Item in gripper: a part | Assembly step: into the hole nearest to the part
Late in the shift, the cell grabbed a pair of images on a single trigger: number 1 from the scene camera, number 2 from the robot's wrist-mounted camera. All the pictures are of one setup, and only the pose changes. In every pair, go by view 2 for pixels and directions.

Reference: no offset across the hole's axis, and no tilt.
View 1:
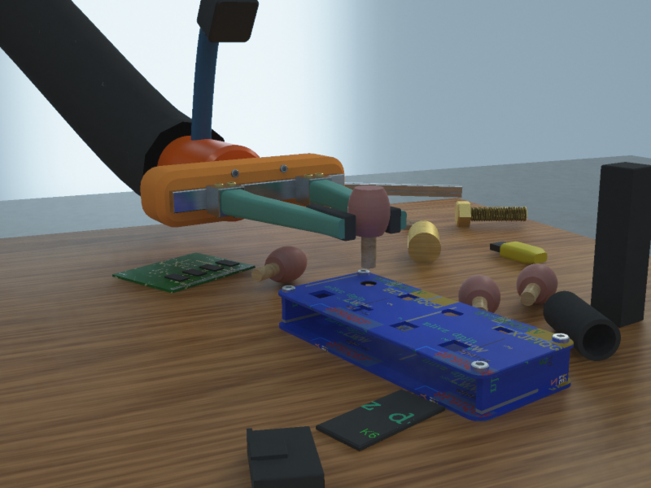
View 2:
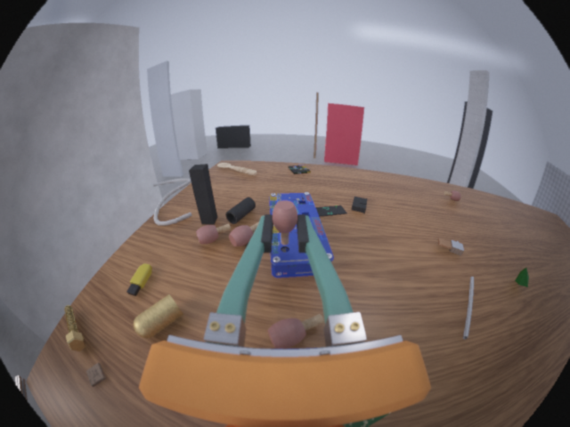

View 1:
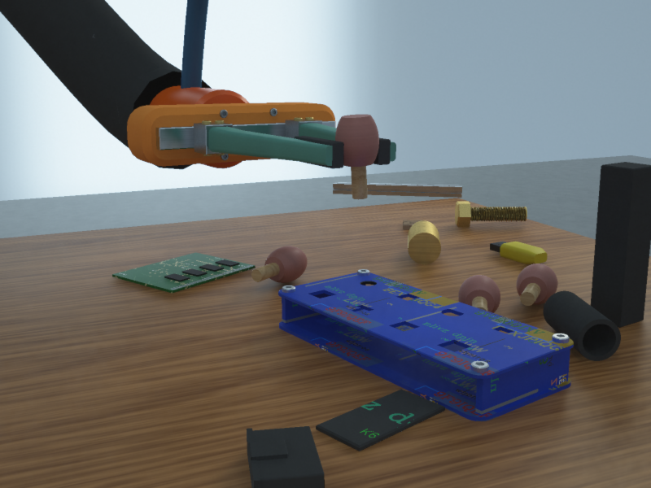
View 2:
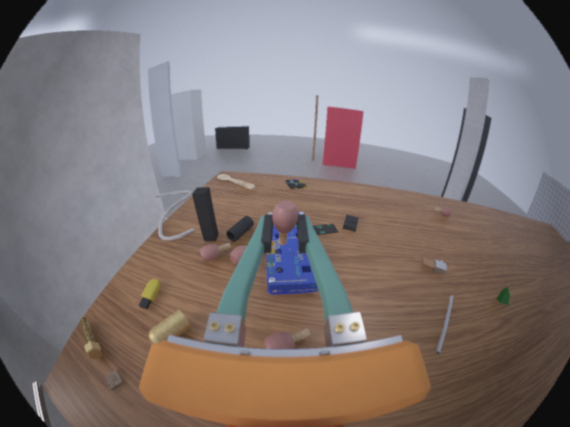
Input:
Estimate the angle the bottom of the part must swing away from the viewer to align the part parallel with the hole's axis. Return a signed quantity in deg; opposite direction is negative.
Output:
0

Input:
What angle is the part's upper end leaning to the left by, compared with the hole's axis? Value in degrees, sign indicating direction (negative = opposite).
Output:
-3
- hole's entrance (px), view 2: (279, 270)

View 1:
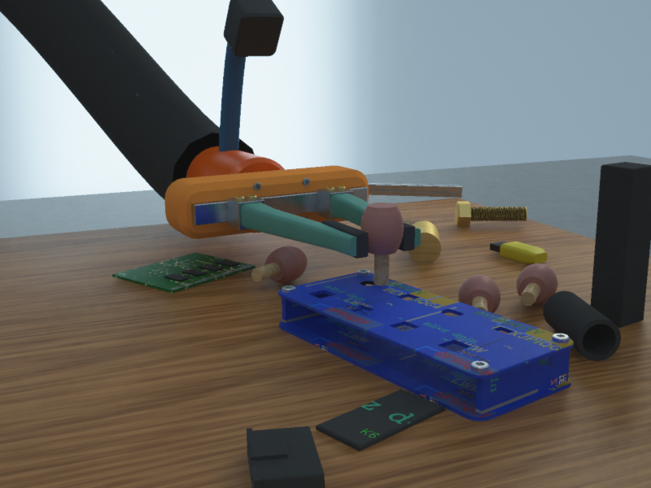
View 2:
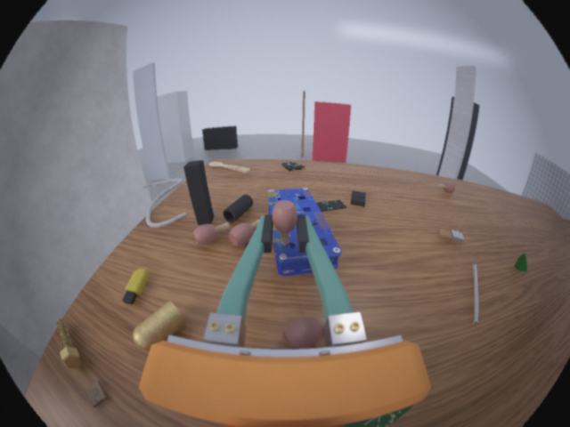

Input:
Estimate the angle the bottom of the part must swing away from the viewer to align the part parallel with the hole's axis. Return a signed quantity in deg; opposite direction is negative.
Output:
0

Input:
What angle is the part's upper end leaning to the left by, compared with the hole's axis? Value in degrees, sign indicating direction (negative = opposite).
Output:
0
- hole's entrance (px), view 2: (290, 245)

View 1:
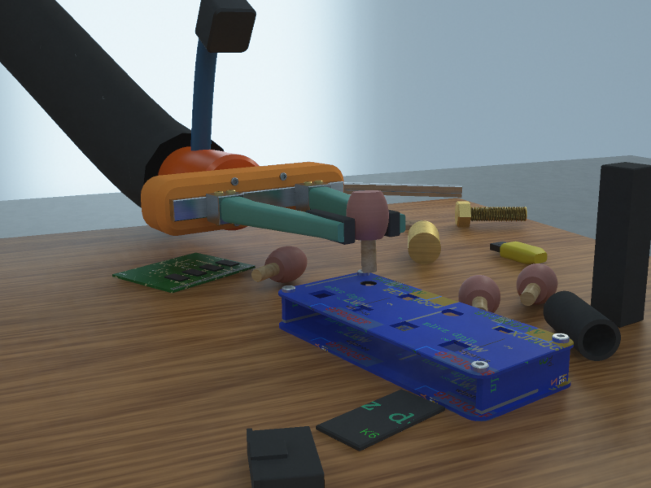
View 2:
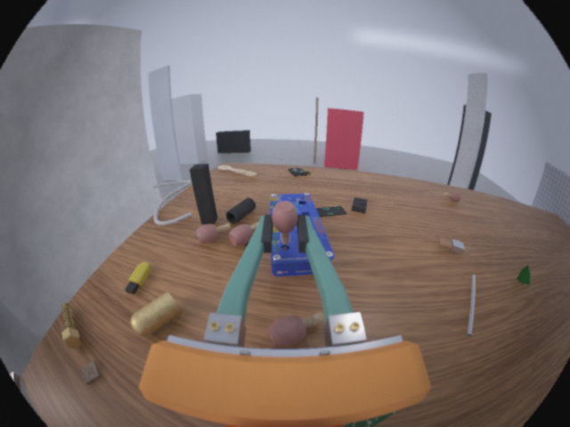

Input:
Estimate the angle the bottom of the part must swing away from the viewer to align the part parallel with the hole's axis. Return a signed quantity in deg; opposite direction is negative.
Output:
-6

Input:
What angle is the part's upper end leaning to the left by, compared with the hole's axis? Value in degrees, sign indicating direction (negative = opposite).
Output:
1
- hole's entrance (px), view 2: (285, 247)
